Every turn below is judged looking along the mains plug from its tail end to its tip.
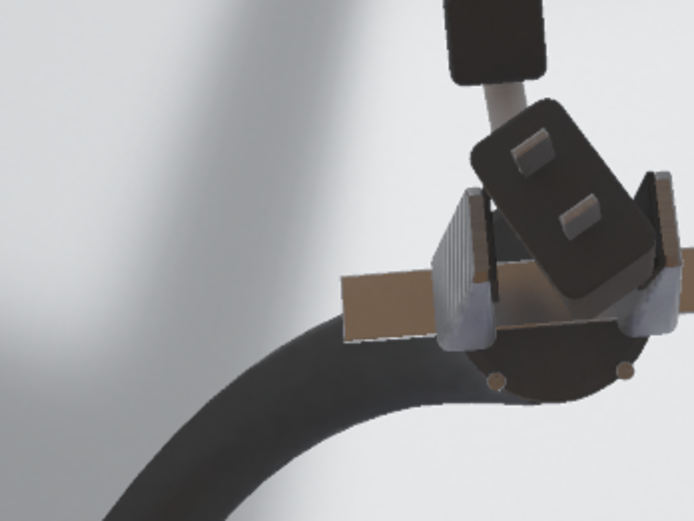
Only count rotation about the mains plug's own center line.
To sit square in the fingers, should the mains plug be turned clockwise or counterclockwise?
counterclockwise
